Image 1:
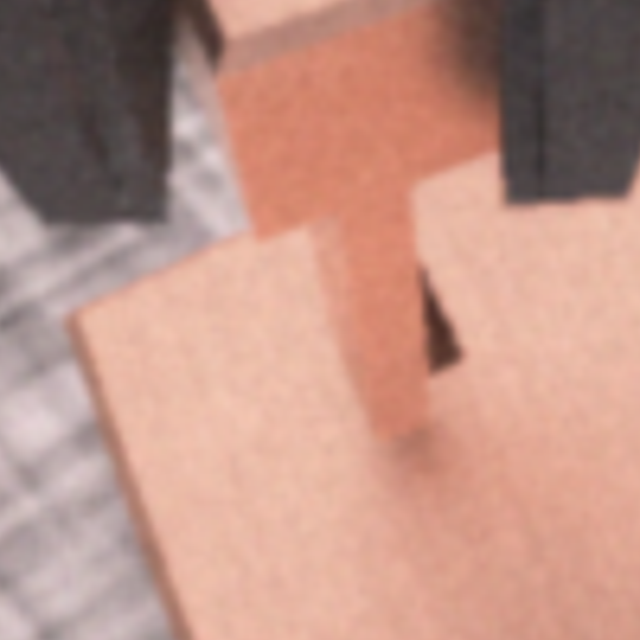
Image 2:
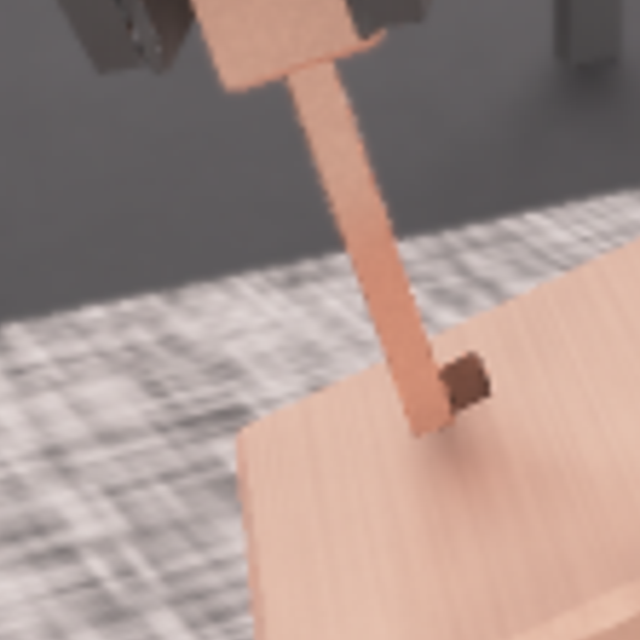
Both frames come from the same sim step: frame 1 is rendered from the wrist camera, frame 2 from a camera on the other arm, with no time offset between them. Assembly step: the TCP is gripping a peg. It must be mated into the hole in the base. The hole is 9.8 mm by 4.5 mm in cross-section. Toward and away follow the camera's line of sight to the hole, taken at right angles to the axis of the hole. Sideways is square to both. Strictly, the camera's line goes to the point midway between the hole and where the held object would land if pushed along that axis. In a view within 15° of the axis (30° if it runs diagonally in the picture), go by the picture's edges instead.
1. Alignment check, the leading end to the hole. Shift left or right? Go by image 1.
right
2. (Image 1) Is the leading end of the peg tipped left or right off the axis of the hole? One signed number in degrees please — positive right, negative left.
-7
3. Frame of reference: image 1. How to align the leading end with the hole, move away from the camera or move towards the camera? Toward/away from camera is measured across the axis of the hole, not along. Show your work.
Image 1: leading end at (380, 376), hole at (409, 315)
Image 2: leading end at (427, 406), hole at (462, 382)
Let g be the gap along the axis, d the offset away from image 1's camera, and s the offset to the right in image 1
s ≈ -3.6 mm
In image 1 it looks -2.8 mm out along the axis: 0.5 g + 0.86 d + 0.02 s = -2.8
In image 2 it looks -0.5 mm out along the axis: 0.9 g + 0.44 d - 0.01 s = -0.5
Solving: g = 1.3 mm, d = -3.9 mm
So: away
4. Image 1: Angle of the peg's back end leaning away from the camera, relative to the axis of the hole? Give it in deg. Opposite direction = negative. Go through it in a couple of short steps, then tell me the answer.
Leading end at (380, 376)
30 mm back along its center line: (348, 167)
If it were straight, that would be at (251, 137)
The difference has a component of 64.7 px towards the camera
At about 15.15 px/mm, that's 64.7 / 15.15 = 4.3 mm
Its back end leans asin(4.3 / 30) = 8° that way, so its leading end points away from the camera
So: -8
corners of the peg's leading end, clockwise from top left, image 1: (336, 331), (378, 315), (425, 421), (382, 439)
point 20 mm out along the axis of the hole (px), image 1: (336, 163)
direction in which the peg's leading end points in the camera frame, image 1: [-0.04, 0.35, 0.94]
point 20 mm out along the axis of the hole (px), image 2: (367, 199)
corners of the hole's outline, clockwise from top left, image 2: (433, 370), (477, 349), (492, 394), (447, 416)
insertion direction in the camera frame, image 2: [0.40, 0.80, 0.46]
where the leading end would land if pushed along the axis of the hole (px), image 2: (434, 418)
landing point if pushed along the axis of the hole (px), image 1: (385, 384)
